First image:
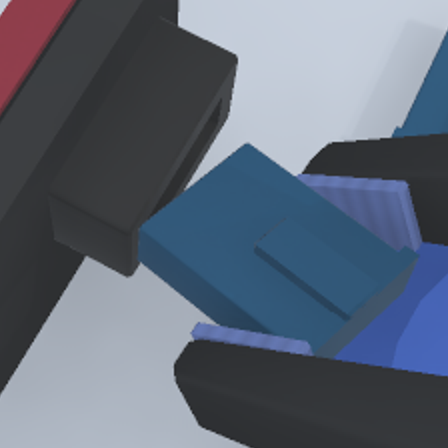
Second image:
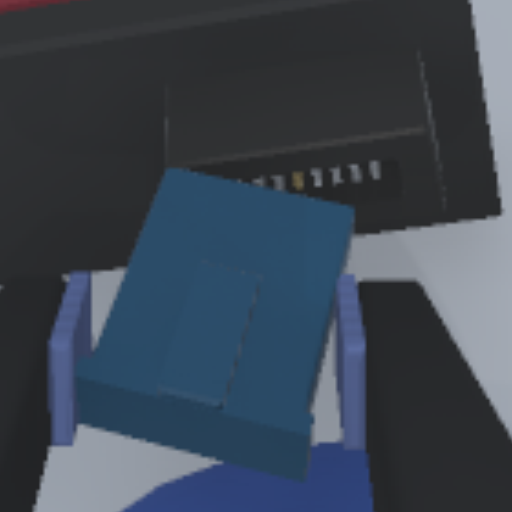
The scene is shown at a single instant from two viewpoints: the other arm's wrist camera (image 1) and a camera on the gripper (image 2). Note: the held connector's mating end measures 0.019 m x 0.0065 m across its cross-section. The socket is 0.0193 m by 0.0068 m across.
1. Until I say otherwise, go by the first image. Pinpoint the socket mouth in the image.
(183,170)
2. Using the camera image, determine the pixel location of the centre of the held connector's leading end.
(191,199)
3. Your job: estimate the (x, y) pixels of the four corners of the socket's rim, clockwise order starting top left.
(222,95), (218,124), (145,244), (145,221)
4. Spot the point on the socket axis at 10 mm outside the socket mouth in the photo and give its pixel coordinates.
(254,207)
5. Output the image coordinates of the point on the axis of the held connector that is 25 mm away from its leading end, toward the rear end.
(355,324)
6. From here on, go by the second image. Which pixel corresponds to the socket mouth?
(307,191)
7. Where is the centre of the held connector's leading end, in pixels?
(258,206)
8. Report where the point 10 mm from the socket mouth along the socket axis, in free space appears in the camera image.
(314,277)
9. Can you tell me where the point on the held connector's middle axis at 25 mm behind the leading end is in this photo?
(188,427)
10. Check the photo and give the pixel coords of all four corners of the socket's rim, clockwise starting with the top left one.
(208,185), (397,158), (406,198), (222,223)
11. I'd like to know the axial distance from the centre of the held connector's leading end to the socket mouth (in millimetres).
3.4 mm
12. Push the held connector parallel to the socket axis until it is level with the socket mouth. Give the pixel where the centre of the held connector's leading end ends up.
(257,178)
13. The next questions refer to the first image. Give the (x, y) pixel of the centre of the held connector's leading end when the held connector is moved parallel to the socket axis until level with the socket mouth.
(166,187)
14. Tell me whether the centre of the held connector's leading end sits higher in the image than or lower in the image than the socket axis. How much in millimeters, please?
lower, 2.6 mm
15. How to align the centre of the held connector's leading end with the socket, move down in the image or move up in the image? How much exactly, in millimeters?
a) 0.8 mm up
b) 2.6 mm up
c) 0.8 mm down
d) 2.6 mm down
b
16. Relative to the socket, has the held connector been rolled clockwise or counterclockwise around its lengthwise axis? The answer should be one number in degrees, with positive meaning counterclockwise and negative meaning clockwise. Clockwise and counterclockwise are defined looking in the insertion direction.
-13
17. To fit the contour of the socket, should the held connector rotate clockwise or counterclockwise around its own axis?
counterclockwise
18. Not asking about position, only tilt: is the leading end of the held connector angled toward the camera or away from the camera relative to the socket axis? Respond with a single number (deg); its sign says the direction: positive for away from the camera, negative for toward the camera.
14
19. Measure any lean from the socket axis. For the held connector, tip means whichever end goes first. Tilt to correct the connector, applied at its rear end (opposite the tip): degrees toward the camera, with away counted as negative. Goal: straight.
-14°
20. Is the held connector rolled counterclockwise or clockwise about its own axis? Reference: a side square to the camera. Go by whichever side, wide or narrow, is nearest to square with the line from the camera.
clockwise
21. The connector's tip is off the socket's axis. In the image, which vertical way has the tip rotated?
Up
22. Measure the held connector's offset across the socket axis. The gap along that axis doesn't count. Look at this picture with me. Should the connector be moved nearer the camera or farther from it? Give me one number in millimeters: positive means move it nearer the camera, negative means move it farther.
-5.0 mm
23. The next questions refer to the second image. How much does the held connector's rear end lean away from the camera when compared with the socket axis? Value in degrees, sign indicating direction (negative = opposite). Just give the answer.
-7
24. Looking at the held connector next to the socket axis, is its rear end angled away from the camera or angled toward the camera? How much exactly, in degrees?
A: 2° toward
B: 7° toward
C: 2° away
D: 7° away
B
